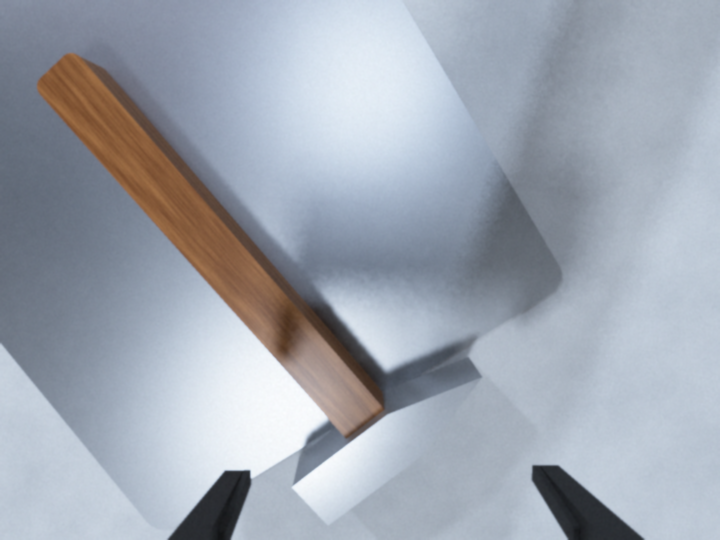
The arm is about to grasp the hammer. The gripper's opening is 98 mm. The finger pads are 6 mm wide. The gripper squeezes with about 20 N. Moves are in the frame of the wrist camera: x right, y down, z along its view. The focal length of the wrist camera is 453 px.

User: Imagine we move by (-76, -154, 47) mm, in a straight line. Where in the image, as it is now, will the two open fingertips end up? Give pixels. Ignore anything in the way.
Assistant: (107, 89) and (324, 86)

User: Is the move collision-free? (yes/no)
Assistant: no
